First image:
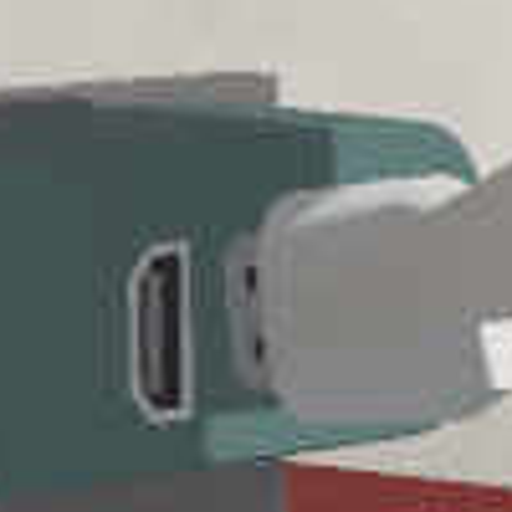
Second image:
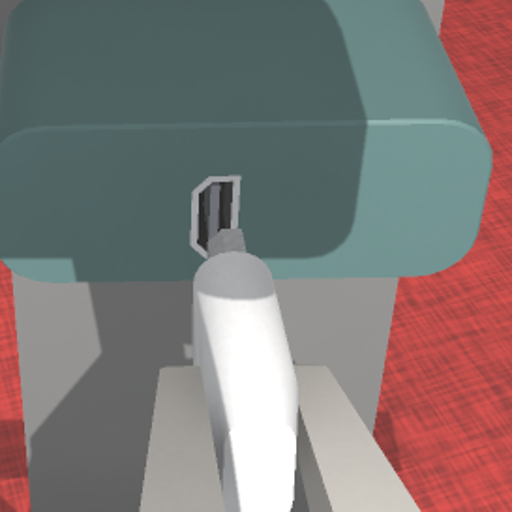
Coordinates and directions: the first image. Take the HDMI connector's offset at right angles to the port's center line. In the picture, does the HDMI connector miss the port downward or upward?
It misses upward in the picture.
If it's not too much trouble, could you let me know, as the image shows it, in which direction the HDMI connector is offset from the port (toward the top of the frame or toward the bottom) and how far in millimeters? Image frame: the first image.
Toward the top of the frame, 3.2 mm
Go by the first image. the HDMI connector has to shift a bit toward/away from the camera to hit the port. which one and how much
away, 1.0 mm
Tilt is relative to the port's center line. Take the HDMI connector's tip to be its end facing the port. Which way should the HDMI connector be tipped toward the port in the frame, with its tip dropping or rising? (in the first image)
rising
